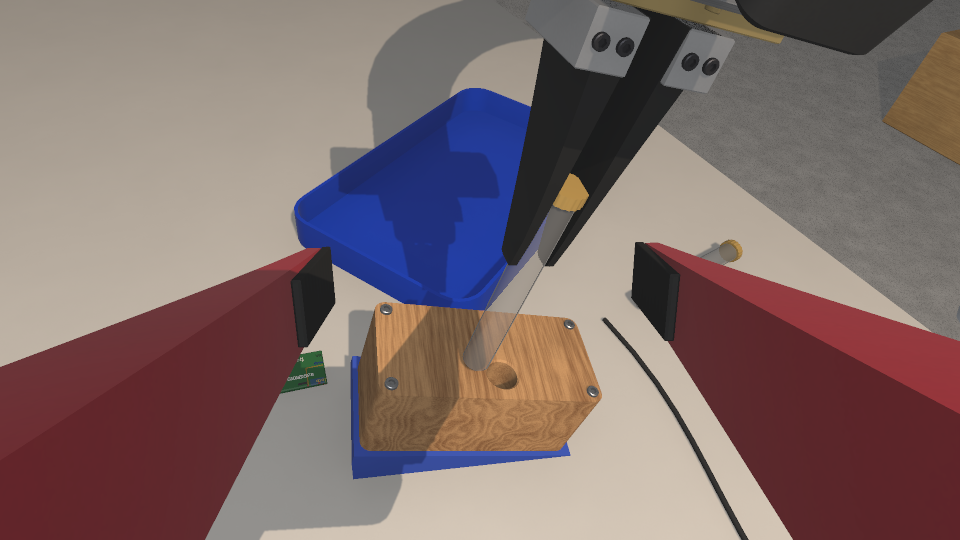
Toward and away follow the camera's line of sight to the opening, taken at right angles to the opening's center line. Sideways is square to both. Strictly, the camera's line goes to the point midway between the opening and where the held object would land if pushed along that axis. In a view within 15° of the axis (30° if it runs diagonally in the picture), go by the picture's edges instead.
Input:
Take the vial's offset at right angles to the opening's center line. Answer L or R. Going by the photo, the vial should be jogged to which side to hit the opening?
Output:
R
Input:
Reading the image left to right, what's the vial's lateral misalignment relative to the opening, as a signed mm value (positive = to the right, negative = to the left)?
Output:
-14.5 mm
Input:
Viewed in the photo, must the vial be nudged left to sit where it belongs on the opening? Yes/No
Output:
No
